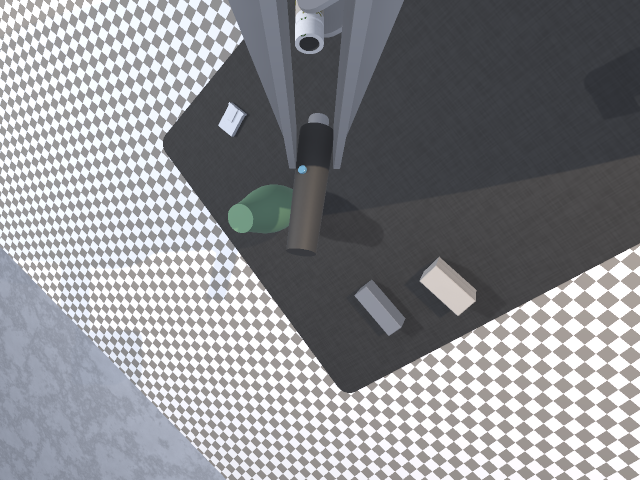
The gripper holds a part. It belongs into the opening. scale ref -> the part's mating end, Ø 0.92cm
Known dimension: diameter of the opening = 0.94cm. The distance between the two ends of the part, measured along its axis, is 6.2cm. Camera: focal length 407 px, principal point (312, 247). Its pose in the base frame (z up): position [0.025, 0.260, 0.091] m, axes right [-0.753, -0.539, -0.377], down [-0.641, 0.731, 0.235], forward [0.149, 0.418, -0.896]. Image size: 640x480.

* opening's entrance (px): (309, 44)
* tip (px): (319, 118)
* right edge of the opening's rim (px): (319, 44)
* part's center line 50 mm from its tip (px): (304, 224)
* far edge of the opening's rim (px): (309, 51)
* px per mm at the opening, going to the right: 2.2
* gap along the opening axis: 36.8 mm
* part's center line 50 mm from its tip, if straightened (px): (318, 226)
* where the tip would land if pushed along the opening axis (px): (319, 47)

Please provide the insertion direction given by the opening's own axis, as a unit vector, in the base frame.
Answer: [0.65, -0.63, -0.43]

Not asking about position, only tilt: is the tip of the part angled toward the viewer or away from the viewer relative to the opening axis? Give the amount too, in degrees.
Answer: away, 2 degrees

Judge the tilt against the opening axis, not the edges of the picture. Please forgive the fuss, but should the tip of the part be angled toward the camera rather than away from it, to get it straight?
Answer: Yes

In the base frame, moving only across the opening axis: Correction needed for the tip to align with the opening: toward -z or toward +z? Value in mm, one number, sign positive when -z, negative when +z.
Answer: -3.4

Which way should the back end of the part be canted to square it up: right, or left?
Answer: It should be canted right.

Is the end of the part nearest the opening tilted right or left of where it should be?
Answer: right

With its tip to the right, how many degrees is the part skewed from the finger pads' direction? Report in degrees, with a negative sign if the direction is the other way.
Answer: 7

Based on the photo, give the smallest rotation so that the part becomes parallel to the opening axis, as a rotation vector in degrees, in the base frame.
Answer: [-1, -5, 5]

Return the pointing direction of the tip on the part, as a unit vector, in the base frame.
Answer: [0.56, -0.66, -0.49]

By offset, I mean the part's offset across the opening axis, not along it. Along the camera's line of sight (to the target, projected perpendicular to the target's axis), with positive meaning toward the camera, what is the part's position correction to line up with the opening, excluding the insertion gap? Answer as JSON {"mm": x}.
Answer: {"mm": 2.0}

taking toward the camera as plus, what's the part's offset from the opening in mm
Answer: -2.0 mm
